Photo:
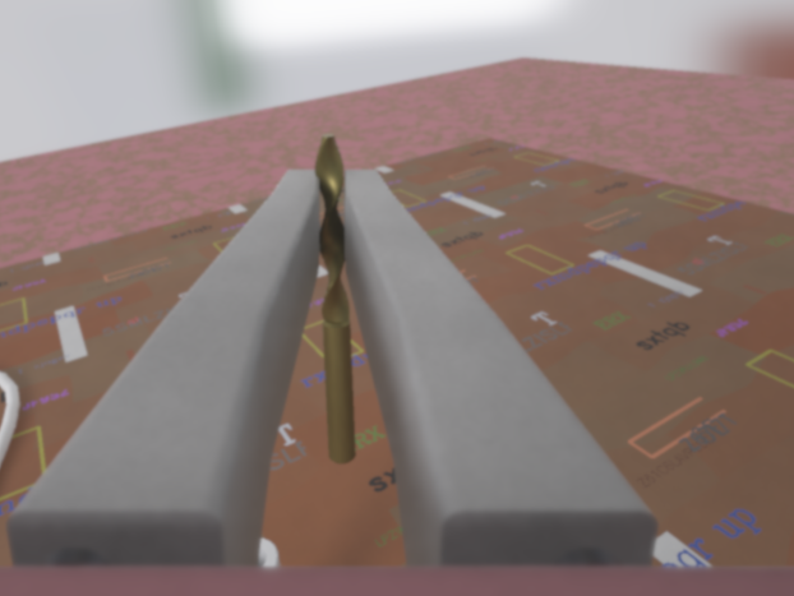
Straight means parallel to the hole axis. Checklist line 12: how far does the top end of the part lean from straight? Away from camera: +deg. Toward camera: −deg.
8.0°

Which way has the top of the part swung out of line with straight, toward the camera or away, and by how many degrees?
Away from the camera, 8.0°

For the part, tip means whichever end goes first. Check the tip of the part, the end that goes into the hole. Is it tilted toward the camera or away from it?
Toward the camera

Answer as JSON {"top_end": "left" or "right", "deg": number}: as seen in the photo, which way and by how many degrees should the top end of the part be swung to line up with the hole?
{"top_end": "left", "deg": 4.7}

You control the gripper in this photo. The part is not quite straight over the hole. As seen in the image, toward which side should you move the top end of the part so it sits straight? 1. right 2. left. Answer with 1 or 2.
2

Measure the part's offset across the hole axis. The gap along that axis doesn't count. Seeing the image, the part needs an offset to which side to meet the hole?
The left

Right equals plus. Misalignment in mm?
26.5 mm

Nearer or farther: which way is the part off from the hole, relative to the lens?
Farther
